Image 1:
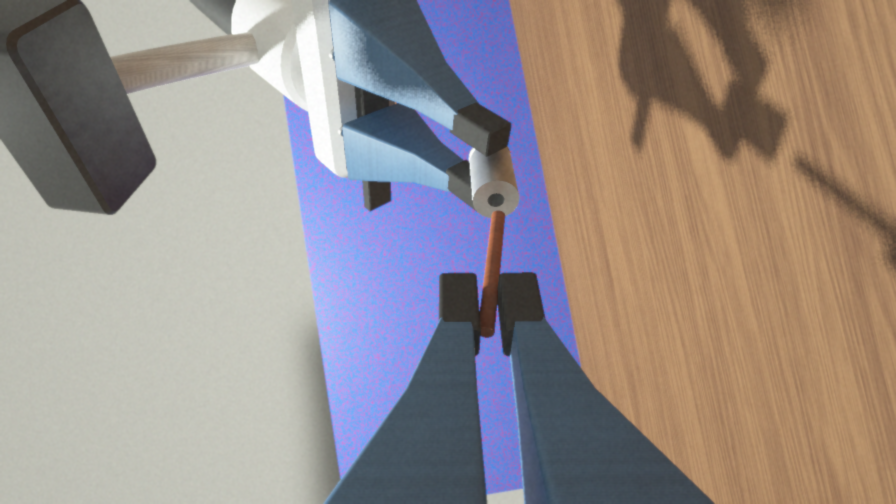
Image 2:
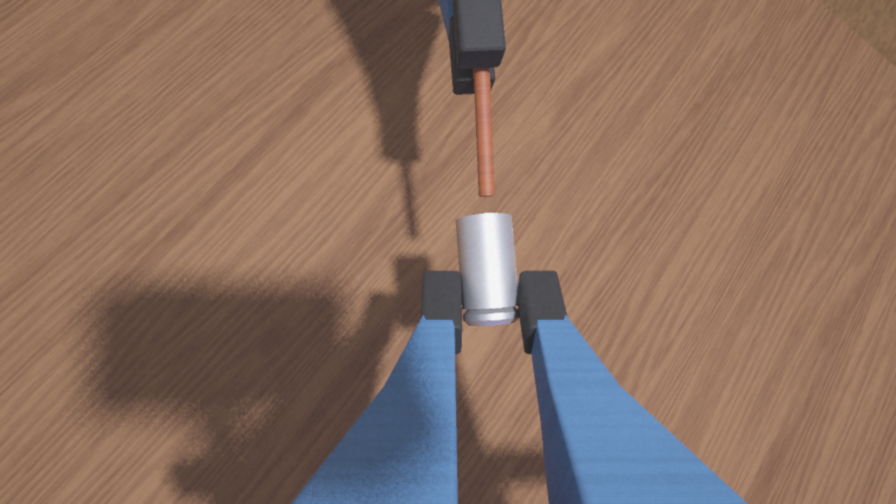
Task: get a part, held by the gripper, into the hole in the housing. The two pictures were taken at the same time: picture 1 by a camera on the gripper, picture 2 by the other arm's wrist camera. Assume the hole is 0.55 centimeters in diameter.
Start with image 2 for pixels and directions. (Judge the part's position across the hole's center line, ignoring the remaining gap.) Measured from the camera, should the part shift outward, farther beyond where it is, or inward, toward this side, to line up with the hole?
Inward
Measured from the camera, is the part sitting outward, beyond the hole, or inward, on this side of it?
Outward
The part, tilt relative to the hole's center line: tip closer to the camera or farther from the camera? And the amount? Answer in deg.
8° farther
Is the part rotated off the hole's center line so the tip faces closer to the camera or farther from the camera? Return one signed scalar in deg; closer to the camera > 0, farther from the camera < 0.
-8
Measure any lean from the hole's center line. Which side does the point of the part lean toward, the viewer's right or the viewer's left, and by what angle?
The viewer's left, 2°
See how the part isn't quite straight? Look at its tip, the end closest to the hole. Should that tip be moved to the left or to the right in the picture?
Right
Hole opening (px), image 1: x=496, y=200
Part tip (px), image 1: x=498, y=215
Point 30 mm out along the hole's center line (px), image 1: x=504, y=264
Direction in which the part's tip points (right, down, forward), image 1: [0.14, -0.68, 0.72]
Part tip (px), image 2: x=486, y=196
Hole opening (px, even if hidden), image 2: x=483, y=218
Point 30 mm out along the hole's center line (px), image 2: x=474, y=111
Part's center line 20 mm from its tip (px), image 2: x=483, y=121
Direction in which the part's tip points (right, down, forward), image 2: [0.05, 1.00, 0.05]
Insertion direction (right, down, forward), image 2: [0.07, 0.99, -0.10]
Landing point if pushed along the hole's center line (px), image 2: x=488, y=218
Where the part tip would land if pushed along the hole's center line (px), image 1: x=496, y=203
